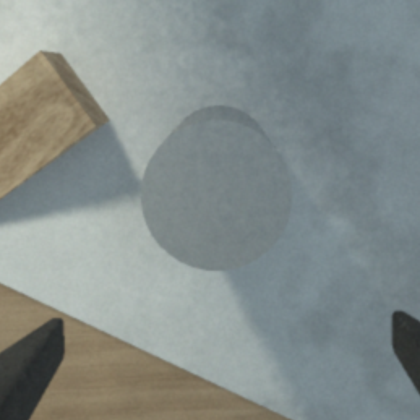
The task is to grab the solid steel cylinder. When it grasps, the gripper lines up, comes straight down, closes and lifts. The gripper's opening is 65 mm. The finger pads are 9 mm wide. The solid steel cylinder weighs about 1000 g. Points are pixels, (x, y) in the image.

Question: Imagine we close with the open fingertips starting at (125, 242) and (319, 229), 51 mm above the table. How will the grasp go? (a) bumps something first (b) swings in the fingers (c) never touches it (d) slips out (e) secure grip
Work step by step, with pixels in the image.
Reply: Way in: clear.
The fingers overlap it by 47 mm from their tips.
They meet a corner or a slope.
That's too steep for friction to hold.
Answer: d
